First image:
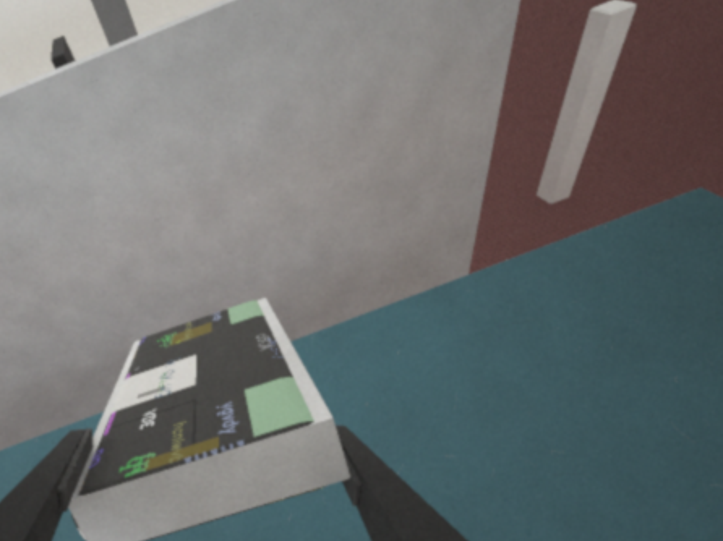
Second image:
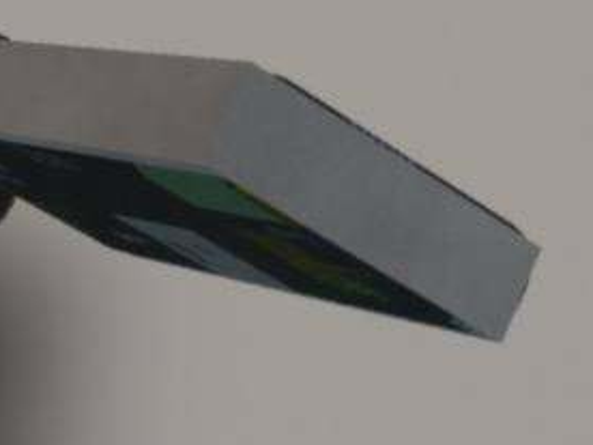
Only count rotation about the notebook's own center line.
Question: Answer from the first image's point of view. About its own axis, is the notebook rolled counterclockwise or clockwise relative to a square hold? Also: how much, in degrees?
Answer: counterclockwise, 19 degrees
